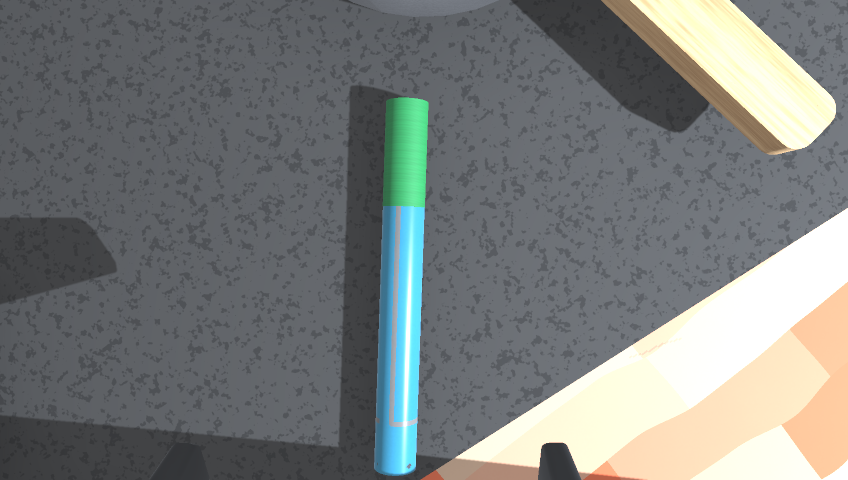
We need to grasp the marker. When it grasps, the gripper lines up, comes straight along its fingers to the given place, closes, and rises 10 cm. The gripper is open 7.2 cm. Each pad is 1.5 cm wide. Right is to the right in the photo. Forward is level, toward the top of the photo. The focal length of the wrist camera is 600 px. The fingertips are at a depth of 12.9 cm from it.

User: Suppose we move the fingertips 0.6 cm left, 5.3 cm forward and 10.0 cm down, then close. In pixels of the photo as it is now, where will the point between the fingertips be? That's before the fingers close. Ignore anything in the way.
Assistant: (385, 223)

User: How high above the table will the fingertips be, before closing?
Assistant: 0.9 cm

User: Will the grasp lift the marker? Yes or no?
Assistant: Yes

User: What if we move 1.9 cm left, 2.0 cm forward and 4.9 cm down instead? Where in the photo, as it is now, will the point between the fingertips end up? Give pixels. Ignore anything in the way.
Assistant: (324, 330)
